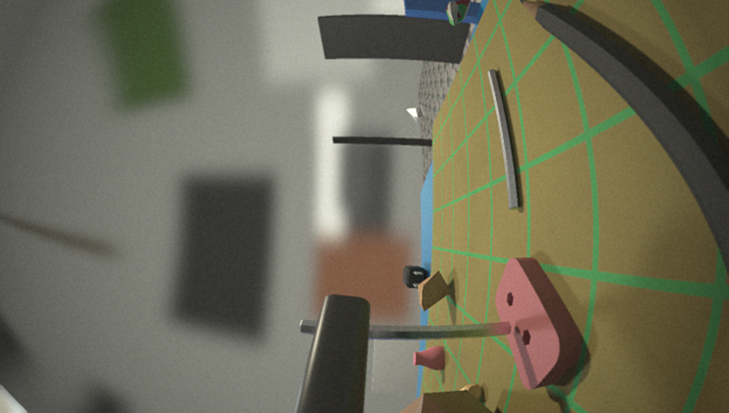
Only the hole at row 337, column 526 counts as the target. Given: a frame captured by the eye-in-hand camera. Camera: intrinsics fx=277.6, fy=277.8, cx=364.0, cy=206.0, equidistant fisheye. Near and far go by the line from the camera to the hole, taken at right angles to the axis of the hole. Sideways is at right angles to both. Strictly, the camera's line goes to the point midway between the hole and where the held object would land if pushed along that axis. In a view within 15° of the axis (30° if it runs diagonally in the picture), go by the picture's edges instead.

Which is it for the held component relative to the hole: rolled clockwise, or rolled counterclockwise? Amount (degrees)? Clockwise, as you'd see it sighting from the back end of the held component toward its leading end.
Unclear from this view: probably between 18 degrees clockwise and 13 degrees counterclockwise. I'd look again from closer, or from another side.
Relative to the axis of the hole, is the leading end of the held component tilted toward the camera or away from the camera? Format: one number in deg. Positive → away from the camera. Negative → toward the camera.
0
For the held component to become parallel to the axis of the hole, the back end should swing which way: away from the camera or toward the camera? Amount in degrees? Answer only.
0 degrees
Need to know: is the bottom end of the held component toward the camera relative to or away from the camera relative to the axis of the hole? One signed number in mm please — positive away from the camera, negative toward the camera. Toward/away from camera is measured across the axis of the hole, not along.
7.2
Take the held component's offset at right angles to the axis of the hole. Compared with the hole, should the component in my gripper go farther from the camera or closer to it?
It should go closer to the camera.
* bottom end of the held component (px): (508, 328)
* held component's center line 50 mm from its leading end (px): (350, 330)
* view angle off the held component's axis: 63 degrees
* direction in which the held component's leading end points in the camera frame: [1.00, 0.03, -0.05]
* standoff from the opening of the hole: 2.3 mm
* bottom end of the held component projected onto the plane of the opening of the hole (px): (514, 327)
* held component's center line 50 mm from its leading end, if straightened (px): (350, 330)
